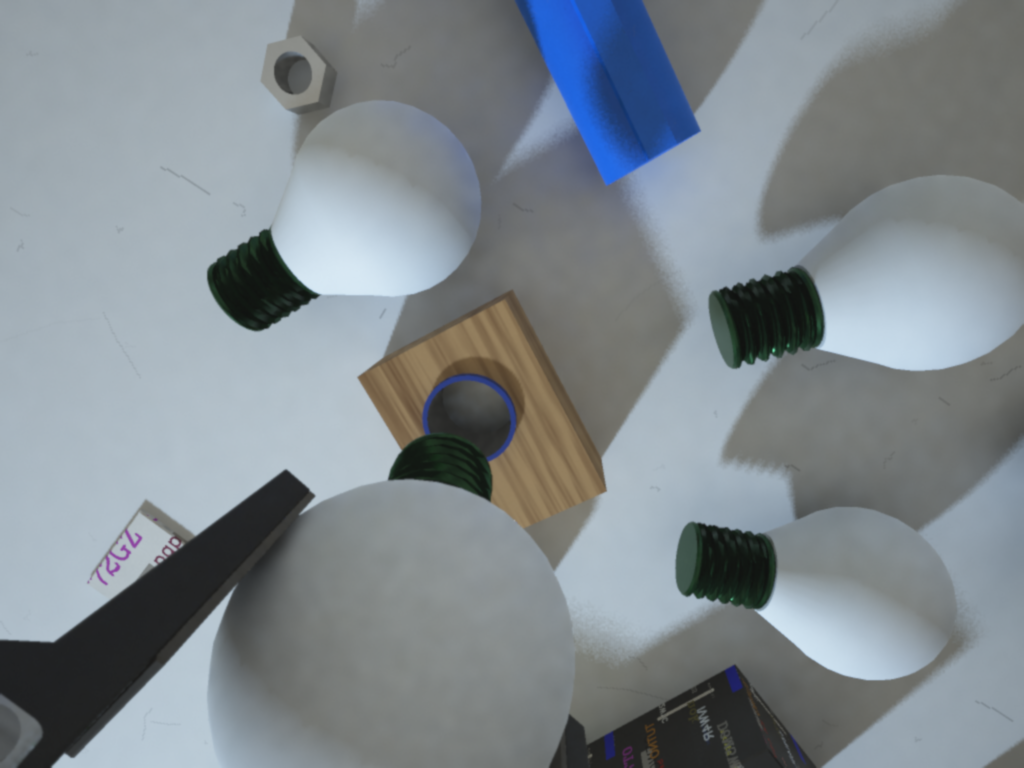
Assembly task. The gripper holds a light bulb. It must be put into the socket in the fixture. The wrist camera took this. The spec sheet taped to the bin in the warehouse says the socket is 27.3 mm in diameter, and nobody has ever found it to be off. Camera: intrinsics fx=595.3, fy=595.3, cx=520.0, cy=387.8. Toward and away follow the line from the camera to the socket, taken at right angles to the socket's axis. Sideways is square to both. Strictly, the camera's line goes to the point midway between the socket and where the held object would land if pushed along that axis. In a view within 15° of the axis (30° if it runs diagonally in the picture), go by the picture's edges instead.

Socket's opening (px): x=468, y=421
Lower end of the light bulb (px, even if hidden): x=442, y=476
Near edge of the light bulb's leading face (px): x=461, y=438
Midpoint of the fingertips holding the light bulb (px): x=410, y=634
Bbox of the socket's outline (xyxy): [427, 380, 510, 460]
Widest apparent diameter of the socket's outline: 84 px
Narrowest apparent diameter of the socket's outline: 78 px
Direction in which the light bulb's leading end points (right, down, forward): [-0.01, -0.35, 0.94]
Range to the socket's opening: 19.3 cm
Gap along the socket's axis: 4.3 cm
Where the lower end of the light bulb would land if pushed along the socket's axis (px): x=468, y=421

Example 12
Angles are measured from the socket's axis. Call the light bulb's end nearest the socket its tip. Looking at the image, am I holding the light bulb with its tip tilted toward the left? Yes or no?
Yes

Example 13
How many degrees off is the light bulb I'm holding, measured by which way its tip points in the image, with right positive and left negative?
-6°

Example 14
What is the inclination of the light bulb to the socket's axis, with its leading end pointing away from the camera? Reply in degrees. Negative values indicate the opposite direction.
-3

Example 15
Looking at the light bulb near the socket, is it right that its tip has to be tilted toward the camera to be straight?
No

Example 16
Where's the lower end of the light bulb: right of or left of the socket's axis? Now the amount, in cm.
0.0 cm
